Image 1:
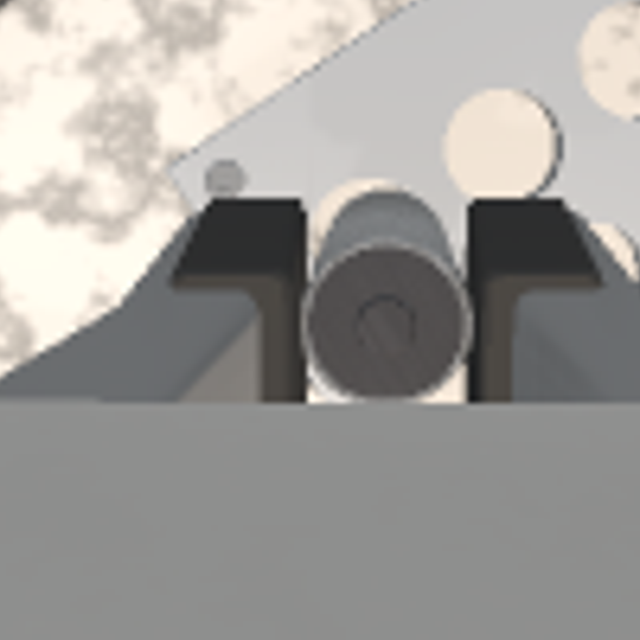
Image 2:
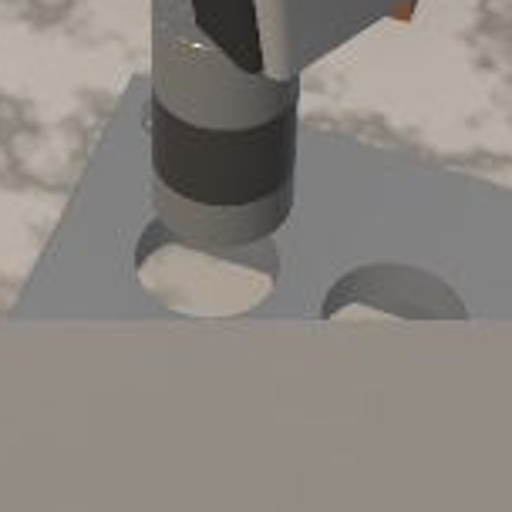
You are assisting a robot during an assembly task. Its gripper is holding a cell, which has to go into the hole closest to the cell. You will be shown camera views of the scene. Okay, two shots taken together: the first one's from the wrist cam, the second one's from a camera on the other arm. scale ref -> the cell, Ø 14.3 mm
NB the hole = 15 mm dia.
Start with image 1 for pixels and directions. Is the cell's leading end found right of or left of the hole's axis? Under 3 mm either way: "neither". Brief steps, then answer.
Tip at (386, 249), hole at (369, 238)
Gap along the axis ≈ 11.8 mm
Pushed straight in, it lands at (379, 237)
Its miss has a component of 10.2 px right
Scale that way ≈ 8.03 px/mm
Offset = 10.2 / 8.03 = 1.3 mm
Answer: neither
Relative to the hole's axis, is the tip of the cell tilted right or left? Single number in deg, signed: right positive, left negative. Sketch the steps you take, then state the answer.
Tip at (386, 249)
50 mm back along its center line: (386, 324)
If it were straight, that would be at (427, 322)
The difference has a component of 41.0 px left
At about 12.16 px/mm, that's 41.0 / 12.16 = 3.4 mm
Its back end leans asin(3.4 / 50) = 4° that way, so its tip points right
Answer: 4
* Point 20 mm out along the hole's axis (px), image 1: (379, 259)
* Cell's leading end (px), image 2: (222, 195)
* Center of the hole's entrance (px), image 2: (207, 259)
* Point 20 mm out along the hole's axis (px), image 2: (218, 136)
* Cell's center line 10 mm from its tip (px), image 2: (223, 128)
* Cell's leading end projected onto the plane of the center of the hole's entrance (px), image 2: (215, 267)
